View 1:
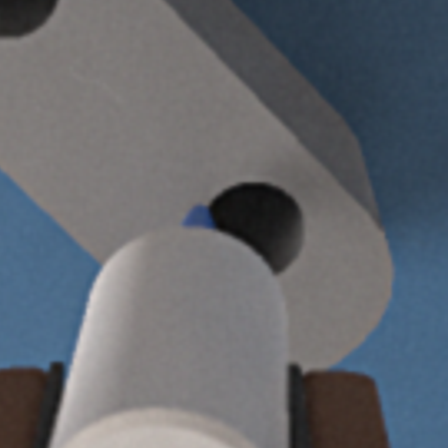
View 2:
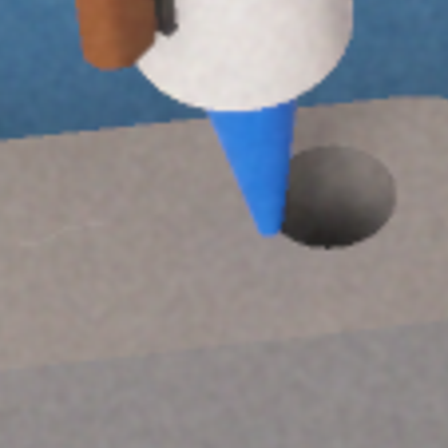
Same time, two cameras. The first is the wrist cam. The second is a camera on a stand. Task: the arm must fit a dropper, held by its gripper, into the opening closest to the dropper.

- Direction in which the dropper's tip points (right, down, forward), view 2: [0.04, 0.61, 0.79]

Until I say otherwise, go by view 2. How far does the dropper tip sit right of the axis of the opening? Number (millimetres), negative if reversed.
-6.0

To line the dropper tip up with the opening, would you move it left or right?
Right
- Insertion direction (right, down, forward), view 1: [0.07, -0.46, 0.89]

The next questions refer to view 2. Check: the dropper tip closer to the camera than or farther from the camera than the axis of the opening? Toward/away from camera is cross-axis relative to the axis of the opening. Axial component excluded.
Closer
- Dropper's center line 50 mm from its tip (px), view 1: (175,406)
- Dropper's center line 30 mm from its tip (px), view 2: (241,26)
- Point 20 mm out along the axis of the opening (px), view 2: (320,60)
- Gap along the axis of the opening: 0.2 mm
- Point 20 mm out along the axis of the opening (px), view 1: (257,298)
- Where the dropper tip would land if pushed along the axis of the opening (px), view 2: (269,227)

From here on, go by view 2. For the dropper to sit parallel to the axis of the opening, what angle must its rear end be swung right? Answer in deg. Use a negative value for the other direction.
2

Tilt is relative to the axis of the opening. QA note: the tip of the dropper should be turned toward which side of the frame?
Left
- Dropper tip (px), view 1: (199,213)
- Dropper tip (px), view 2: (269,226)
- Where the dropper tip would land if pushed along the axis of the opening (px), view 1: (199,213)

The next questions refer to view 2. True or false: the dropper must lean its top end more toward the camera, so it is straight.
False
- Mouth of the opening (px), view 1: (252,232)
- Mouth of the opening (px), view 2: (330,196)
